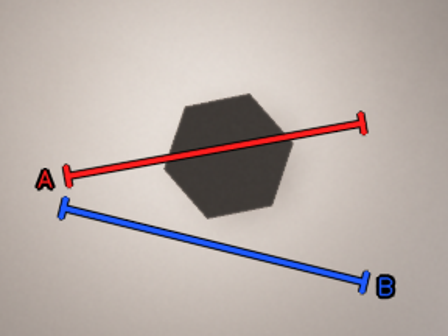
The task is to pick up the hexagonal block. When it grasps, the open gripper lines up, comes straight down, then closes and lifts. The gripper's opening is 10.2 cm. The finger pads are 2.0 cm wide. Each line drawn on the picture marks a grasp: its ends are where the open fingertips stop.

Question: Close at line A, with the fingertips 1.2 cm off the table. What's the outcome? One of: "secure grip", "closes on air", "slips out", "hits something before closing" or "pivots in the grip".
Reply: secure grip
